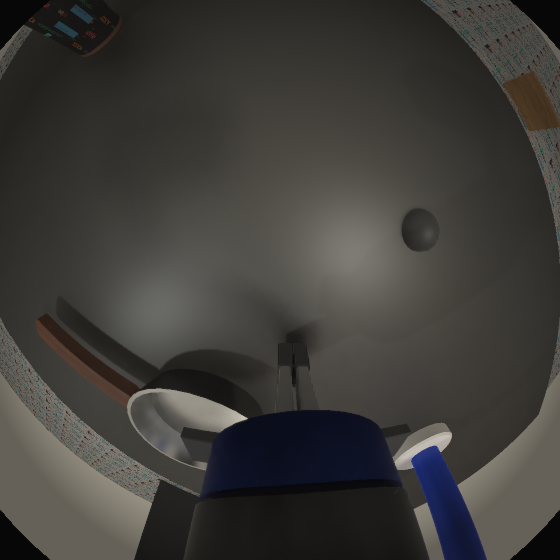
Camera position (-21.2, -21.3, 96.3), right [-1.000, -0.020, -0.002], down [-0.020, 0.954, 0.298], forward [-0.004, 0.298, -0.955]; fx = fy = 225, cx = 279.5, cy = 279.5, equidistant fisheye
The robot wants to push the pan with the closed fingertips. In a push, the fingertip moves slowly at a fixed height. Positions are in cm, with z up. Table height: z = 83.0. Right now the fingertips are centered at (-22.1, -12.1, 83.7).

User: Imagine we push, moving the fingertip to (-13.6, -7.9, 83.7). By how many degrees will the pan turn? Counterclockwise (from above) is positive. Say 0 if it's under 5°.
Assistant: 21
